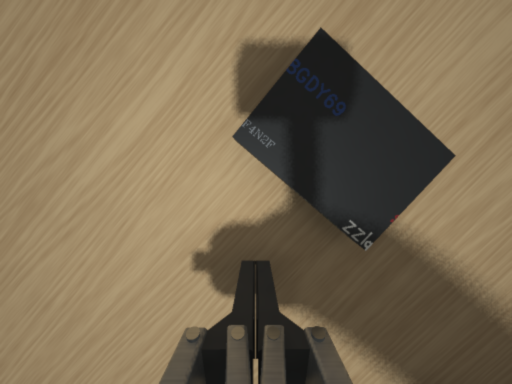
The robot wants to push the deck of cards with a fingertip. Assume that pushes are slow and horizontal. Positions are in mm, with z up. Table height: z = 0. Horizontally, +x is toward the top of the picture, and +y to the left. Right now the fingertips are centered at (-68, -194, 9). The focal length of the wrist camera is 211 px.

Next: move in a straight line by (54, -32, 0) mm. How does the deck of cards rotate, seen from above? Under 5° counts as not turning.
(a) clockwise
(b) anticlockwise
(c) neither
c
